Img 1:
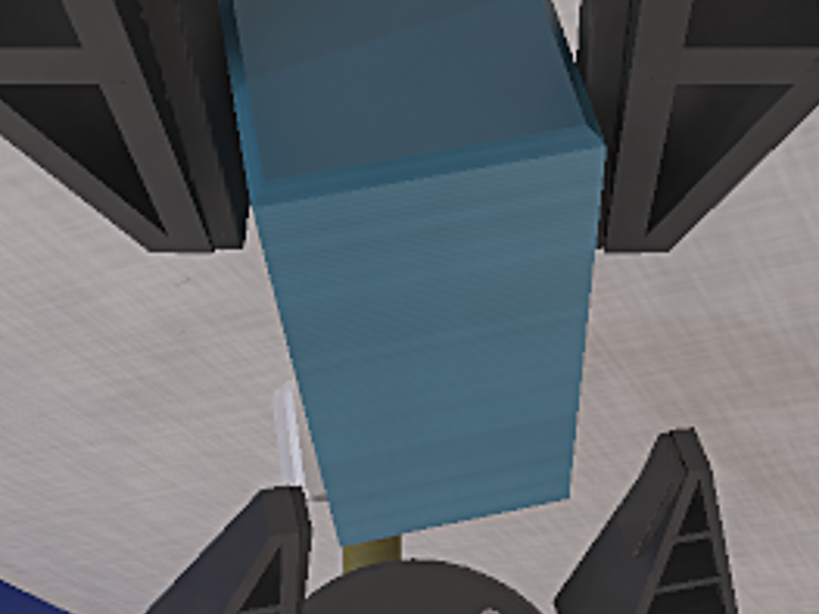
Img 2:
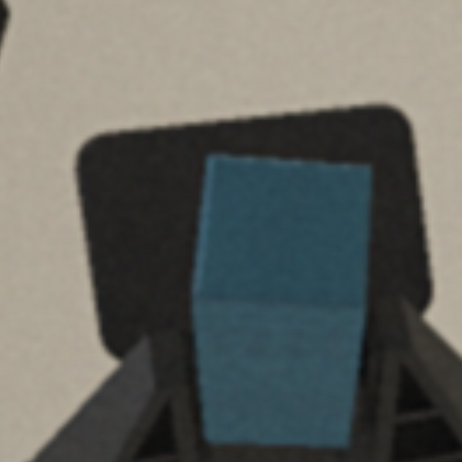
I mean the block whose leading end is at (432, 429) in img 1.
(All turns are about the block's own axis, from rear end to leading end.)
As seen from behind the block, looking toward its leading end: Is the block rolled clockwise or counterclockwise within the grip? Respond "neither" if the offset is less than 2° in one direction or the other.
Counterclockwise
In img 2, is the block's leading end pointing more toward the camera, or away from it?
Toward
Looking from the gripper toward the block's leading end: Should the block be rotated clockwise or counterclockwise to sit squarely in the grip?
Clockwise
